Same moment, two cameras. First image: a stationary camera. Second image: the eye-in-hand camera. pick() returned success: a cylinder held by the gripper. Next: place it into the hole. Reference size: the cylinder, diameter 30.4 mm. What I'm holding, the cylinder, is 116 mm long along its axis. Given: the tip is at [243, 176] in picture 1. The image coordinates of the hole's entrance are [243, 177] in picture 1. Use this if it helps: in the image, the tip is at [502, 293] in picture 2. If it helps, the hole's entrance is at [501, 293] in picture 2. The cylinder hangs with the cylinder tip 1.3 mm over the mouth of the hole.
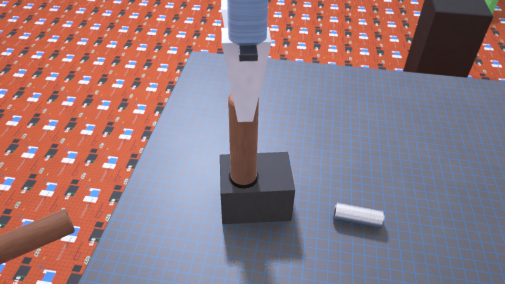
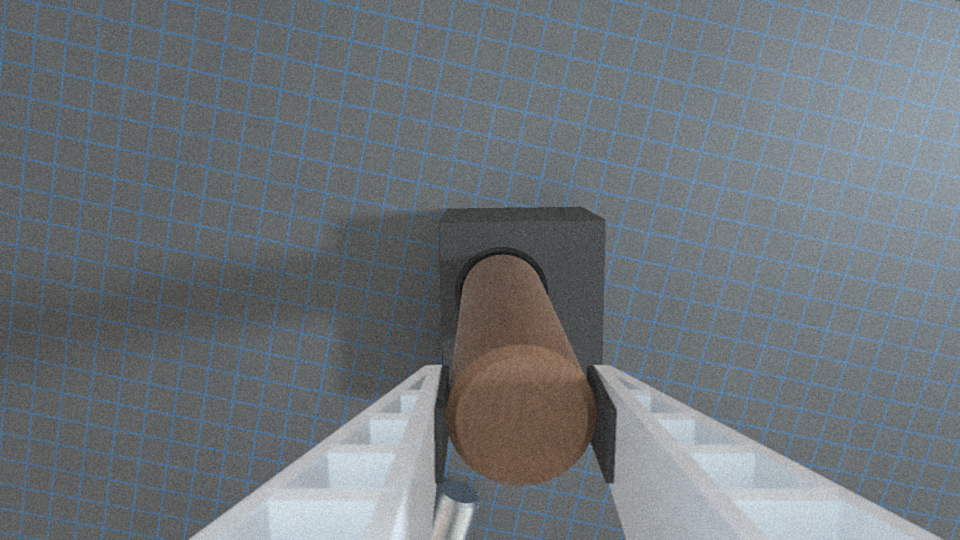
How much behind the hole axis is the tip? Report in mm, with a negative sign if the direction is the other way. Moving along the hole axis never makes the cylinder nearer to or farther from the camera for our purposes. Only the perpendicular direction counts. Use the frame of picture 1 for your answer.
0
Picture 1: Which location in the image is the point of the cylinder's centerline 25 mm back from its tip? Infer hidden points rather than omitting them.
[243, 161]
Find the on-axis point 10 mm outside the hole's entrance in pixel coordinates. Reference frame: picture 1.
[243, 171]
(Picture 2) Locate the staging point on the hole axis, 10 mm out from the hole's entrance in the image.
[502, 299]
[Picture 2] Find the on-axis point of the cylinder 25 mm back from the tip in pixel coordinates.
[504, 309]
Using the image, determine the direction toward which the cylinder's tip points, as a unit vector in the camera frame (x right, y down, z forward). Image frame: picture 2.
[0.00, -0.18, 0.98]
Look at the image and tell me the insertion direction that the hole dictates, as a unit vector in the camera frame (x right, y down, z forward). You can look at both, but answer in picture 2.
[0.00, -0.18, 0.98]
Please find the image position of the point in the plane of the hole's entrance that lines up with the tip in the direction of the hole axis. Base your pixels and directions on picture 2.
[502, 292]
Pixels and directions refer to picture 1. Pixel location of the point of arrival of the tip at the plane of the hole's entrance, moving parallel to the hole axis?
[243, 176]
